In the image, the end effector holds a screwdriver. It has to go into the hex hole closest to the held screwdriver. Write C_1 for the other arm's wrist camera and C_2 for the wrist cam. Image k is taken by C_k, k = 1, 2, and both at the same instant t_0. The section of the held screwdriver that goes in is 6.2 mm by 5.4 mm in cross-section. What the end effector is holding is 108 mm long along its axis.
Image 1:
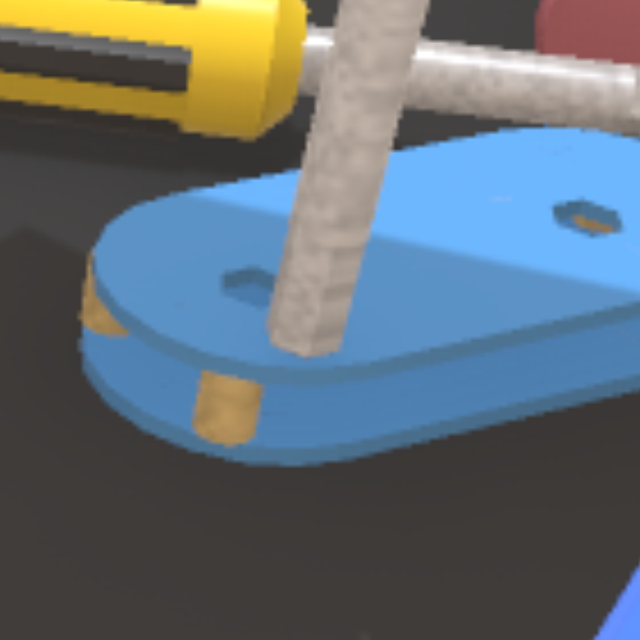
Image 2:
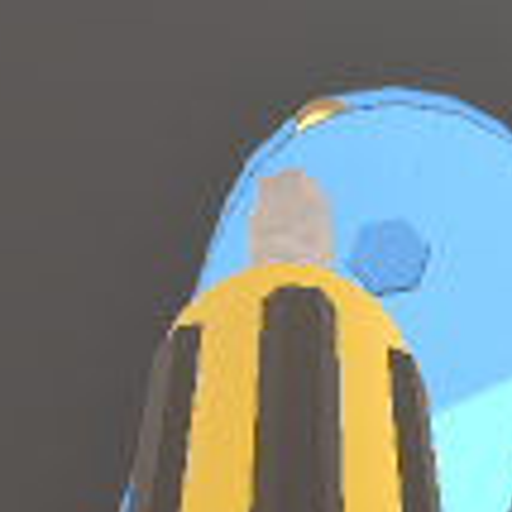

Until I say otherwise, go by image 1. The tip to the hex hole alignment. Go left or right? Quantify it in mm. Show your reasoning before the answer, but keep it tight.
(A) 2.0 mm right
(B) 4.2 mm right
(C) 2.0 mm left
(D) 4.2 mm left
Tip at (301, 341), hex hole at (257, 287)
Gap along the axis ≈ 0.3 mm
Pushed straight in, it lands at (300, 344)
Its miss has a component of 53.3 px right
Scale that way ≈ 12.71 px/mm
Offset = 53.3 / 12.71 = 4.2 mm
=> D
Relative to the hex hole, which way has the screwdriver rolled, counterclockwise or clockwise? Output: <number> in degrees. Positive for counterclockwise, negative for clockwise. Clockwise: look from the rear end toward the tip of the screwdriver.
+4
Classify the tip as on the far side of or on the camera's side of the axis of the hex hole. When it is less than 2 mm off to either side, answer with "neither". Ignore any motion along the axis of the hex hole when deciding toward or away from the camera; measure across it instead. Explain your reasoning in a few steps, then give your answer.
Image 1: tip at (301, 341), hex hole at (257, 287)
Image 2: tip at (288, 203), hex hole at (389, 257)
Let g be the gap along the axis, d the offset away from image 1's camera, and s the offset to the right in image 1
s ≈ 4.2 mm
In image 1 it looks -3.6 mm out along the axis: 0.87 g + 0.49 d = -3.6
In image 2 it looks -5.6 mm out along the axis: 0.23 g + 0.91 d + 0.33 s = -5.6
Solving: g = 0.2 mm, d = -7.7 mm
=> Camera's side
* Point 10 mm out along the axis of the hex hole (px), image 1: (277, 177)
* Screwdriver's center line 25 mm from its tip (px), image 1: (372, 49)
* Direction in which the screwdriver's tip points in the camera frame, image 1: [-0.13, 0.82, 0.56]
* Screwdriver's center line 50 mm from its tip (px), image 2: (283, 425)
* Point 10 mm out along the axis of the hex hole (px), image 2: (395, 288)
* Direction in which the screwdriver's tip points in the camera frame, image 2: [0.00, -0.25, 0.97]
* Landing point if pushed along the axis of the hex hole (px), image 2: (288, 202)
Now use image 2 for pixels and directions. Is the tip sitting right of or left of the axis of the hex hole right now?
Left
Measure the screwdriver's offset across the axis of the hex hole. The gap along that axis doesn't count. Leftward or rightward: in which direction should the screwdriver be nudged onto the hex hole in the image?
Rightward
